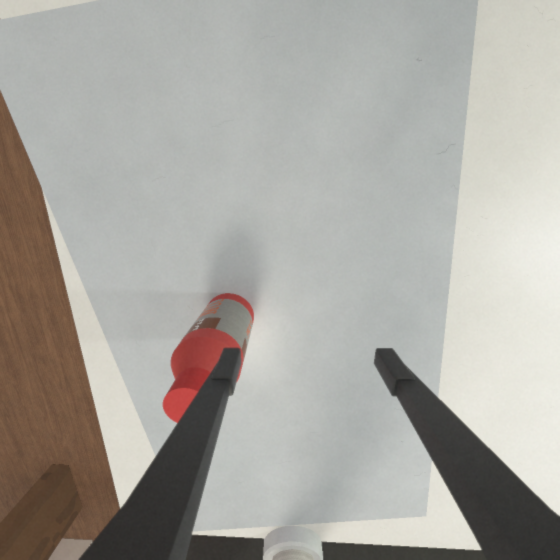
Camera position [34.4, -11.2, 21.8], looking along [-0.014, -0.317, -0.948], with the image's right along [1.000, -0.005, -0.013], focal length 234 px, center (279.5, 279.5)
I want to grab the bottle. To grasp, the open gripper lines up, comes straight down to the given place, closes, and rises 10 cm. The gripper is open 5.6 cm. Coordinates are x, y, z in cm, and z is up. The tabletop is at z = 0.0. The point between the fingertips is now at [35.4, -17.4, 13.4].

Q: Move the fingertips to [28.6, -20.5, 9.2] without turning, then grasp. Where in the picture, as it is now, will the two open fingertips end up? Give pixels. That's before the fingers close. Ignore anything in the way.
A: [147, 355] and [234, 355]

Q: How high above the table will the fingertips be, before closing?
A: 9.2 cm

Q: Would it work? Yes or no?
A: No

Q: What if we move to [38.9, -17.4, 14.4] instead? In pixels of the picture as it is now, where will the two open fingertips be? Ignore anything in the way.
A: [327, 371] and [475, 371]

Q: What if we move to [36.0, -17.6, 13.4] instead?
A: [253, 358] and [386, 359]

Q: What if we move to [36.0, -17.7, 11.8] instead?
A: [259, 340] and [374, 340]

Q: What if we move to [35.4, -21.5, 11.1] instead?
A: [252, 392] and [350, 392]

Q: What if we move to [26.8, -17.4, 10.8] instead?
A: [88, 324] and [192, 324]

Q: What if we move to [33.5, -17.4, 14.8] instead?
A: [181, 379] and [333, 379]

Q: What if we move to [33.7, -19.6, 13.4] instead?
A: [205, 396] and [328, 396]

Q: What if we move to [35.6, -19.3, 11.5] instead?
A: [251, 363] and [358, 364]
